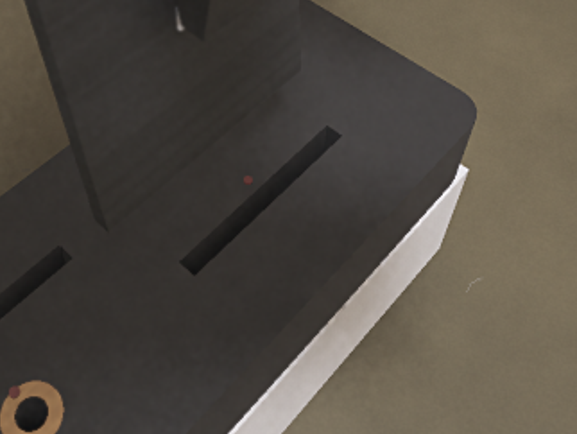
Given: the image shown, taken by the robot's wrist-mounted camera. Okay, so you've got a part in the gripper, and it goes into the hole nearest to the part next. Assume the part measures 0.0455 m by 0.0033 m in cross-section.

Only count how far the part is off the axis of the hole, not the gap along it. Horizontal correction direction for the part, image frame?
right

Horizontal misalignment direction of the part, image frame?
left

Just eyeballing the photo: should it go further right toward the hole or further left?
It should go further right.

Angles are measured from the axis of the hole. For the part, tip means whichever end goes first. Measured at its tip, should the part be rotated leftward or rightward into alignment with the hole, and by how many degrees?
Leftward, 5°

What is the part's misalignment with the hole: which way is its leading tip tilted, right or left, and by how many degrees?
Right, 5 degrees

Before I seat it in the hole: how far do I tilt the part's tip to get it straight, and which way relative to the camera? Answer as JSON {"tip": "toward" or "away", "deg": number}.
{"tip": "away", "deg": 4}

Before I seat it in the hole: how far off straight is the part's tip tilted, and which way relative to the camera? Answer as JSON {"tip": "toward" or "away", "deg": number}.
{"tip": "toward", "deg": 4}

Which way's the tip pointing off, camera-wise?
Toward the camera.

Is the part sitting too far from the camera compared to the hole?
No

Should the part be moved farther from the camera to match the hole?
Yes
